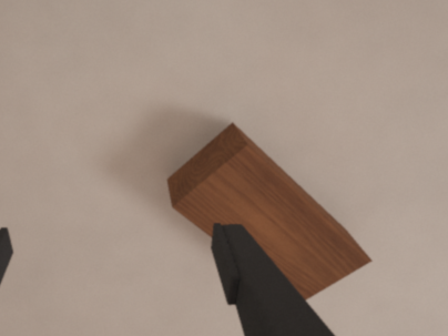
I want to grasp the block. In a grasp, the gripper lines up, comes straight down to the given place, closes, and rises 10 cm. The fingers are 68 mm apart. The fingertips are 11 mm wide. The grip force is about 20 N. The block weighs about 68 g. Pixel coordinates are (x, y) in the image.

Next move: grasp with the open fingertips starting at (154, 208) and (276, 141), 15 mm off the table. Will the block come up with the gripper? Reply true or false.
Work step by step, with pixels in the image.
Way in: clear.
The fingers overlap it by 9 mm from their tips.
Width at the pads: 48 mm
Once gripped, the pads press on it about 5° from head-on.
Weight: about 68 g
Center of mass: (267, 219), 45 mm horizontally from the middle of where it's gripped
The pads can hold that.
Answer: true
